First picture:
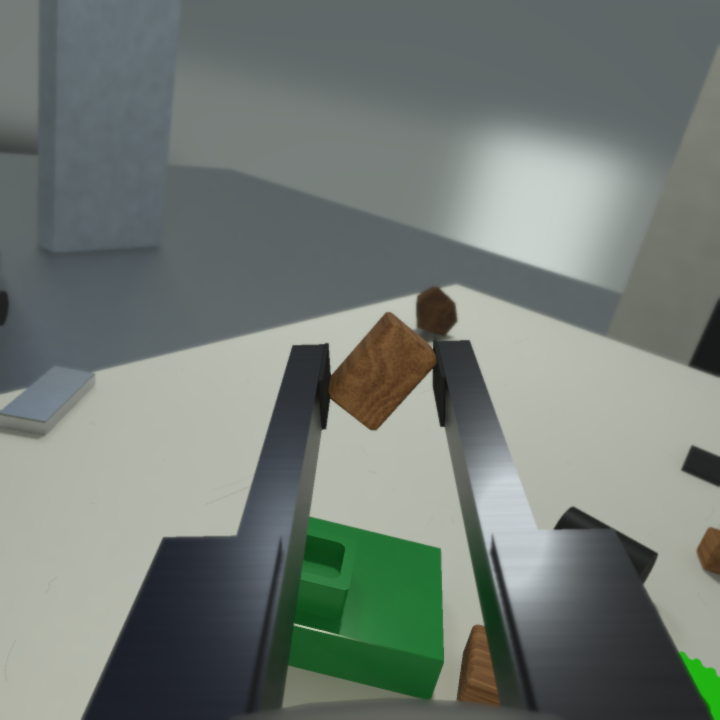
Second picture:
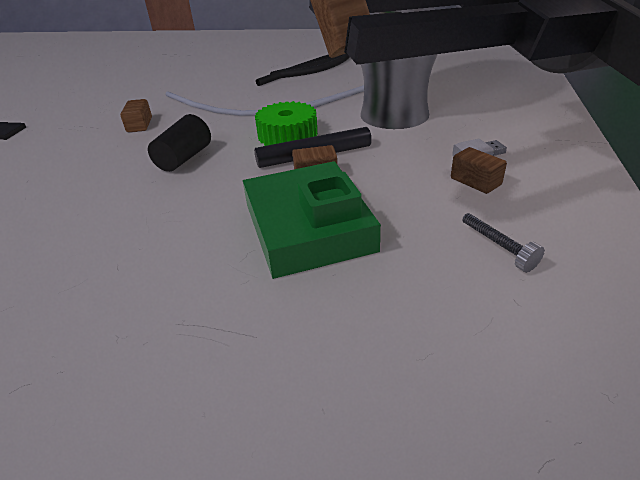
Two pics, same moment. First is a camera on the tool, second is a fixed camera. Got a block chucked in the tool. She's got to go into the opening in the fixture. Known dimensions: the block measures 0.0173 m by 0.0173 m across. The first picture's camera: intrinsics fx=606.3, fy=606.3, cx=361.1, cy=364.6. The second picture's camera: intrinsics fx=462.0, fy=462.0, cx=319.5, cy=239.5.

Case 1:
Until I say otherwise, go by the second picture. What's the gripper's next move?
Swing the block's top 18° right and 24° toward the camera, pivoting on its leading end. Roll it 5° clockwise, as seen from its top. Move the block 13.1 mm left and 4.8 mm toward the camera. Then guide it straight in.
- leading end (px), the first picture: [350, 405]
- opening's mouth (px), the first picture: [316, 555]
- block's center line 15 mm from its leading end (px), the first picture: [385, 366]
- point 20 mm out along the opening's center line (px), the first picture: [327, 507]
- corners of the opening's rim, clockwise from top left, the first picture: [295, 531], [346, 544], [338, 580], [283, 566]
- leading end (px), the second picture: [353, 48]
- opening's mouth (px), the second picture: [328, 188]
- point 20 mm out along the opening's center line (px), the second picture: [326, 152]
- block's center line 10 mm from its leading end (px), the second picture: [345, 24]
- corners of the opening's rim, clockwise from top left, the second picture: [305, 182], [340, 175], [352, 193], [316, 201]
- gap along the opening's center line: 65.2 mm
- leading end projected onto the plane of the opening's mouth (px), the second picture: [354, 182]
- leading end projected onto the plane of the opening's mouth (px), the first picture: [309, 583]
